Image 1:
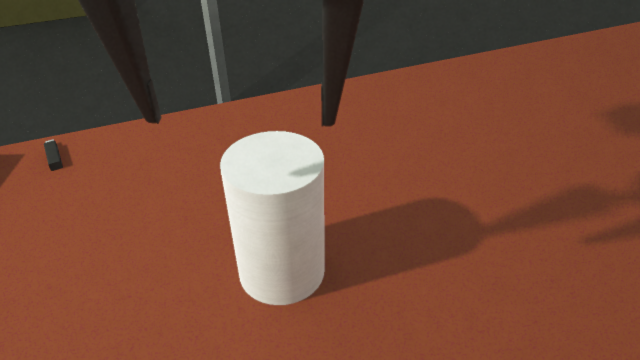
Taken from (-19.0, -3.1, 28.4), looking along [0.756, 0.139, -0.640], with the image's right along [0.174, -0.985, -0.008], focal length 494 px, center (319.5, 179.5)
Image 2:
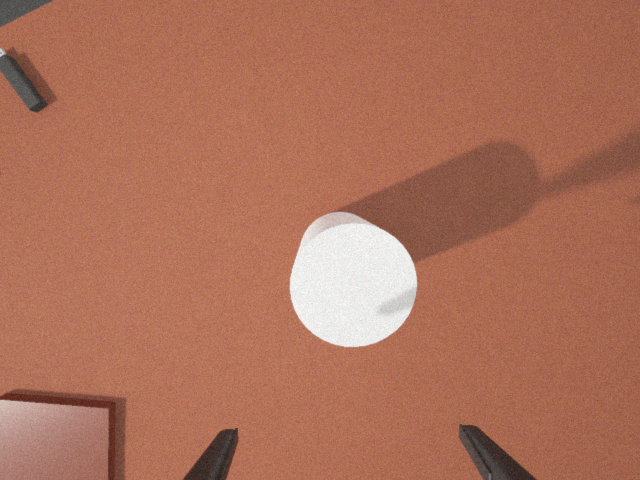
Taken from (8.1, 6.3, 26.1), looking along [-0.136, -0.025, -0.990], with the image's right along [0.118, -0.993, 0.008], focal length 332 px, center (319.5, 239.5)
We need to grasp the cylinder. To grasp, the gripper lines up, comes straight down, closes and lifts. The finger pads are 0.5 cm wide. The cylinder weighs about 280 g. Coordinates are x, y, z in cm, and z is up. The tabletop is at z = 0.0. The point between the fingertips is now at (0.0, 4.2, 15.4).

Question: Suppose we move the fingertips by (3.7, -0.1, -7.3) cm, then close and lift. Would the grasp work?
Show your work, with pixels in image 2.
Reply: Open fingertips: (277, 281) and (417, 278)
Their height above the table: 8.1 cm
Way in: clear.
The fingers overlap it by 2.1 cm from their tips.
Width at the pads: 6.2 cm
Once gripped, the pads press on it head-on.
Weight: about 280 g
Center of mass: (344, 264), 0.2 cm horizontally from the middle of where it's gripped
The pads can hold that.
Answer: Yes.

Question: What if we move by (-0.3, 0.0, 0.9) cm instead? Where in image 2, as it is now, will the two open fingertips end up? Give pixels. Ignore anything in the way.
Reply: (230, 463) and (469, 459)

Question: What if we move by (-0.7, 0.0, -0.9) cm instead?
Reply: (242, 434) and (445, 430)
